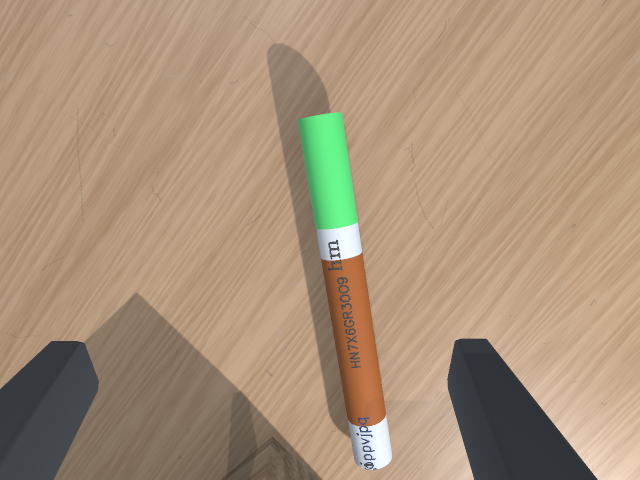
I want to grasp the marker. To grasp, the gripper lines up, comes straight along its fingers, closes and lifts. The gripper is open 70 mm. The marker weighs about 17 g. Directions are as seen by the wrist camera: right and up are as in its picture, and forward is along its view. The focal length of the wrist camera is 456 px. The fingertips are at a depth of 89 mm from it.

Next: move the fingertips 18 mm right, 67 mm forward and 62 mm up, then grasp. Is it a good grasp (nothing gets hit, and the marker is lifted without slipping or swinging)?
No.
